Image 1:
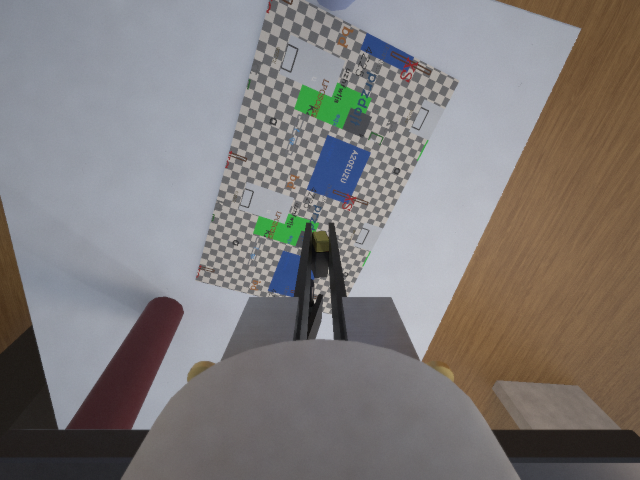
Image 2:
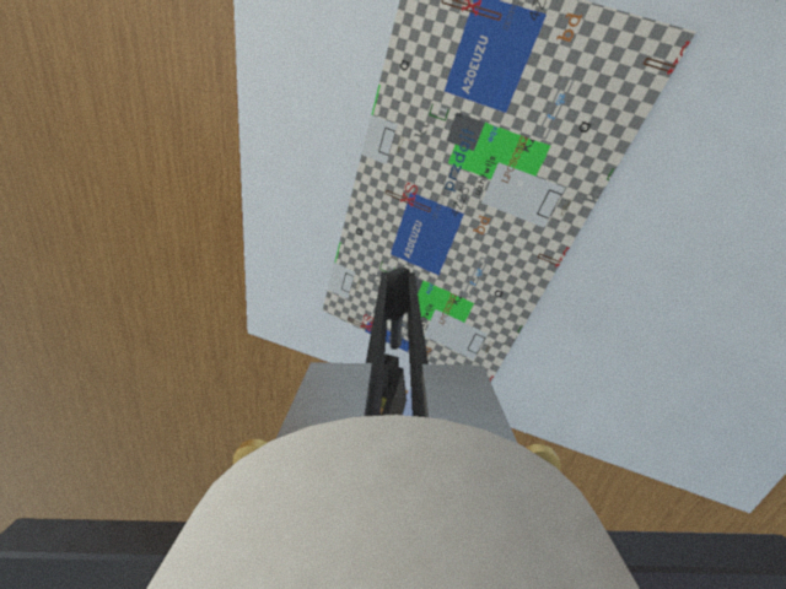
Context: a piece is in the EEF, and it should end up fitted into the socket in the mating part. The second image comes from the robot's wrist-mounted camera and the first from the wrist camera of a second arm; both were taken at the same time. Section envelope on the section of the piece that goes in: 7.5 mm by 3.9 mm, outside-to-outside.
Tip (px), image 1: [310, 282]
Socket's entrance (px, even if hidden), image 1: [318, 271]
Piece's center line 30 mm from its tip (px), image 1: [308, 318]
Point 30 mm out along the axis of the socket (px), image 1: [316, 309]
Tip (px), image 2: [395, 346]
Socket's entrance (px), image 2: [387, 360]
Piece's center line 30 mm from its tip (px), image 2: [398, 284]
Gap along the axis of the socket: 8.1 mm
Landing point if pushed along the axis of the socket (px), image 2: [395, 361]
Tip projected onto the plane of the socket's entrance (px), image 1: [311, 271]
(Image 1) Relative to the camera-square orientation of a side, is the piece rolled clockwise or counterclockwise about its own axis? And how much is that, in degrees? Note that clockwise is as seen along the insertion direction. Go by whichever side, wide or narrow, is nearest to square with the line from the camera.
Unclear from this view: probably between 32° clockwise and 2° clockwise. A closer look or another angle would help.
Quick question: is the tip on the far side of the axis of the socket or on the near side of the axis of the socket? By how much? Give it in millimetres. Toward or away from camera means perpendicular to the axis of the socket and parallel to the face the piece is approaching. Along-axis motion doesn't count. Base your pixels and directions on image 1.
Near side, 0.8 mm
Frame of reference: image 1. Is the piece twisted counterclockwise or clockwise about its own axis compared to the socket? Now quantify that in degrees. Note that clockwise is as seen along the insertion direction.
Unclear from this view: probably between 22° clockwise and 8° counterclockwise. A closer look or another angle would help.
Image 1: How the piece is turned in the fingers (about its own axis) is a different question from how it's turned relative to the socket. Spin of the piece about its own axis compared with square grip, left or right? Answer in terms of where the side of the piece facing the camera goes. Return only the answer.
Right
